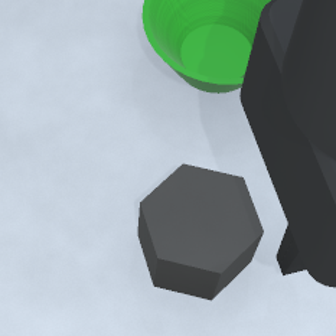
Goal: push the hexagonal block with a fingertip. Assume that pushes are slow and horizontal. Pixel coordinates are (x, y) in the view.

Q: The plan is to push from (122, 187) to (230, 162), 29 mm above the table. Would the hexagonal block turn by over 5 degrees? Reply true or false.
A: true
